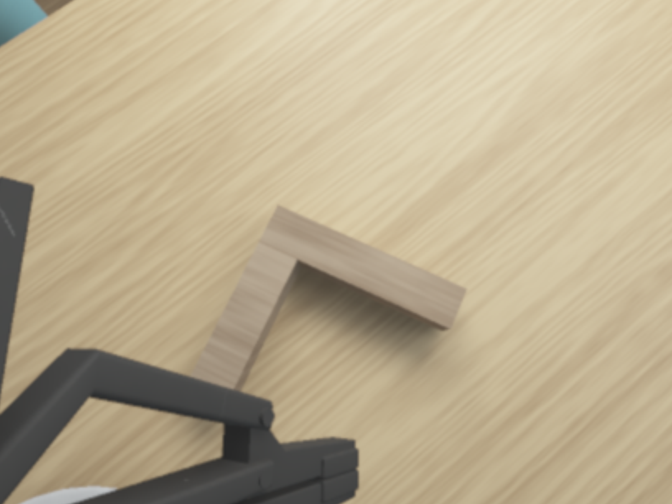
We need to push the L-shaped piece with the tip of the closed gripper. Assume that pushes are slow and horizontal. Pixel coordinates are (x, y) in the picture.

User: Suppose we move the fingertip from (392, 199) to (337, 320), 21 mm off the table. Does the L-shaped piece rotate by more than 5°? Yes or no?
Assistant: Yes
